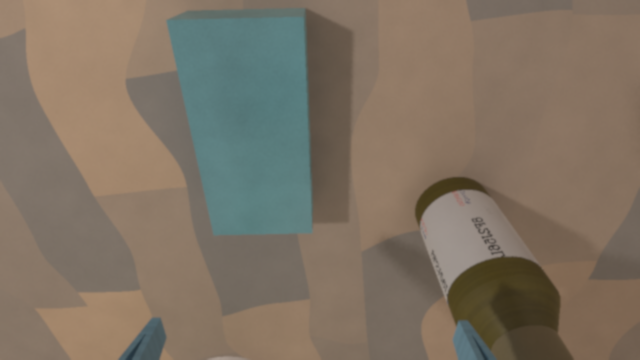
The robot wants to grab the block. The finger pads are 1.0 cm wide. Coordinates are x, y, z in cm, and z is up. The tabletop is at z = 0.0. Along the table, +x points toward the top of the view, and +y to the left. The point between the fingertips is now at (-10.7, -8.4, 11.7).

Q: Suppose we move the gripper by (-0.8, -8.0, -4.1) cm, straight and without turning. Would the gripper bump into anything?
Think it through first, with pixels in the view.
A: Path of the gripper's tip: (310, 329) to (494, 259)
Height above the table: 11.7 cm to 7.6 cm
Nothing is in the way.
Answer: No
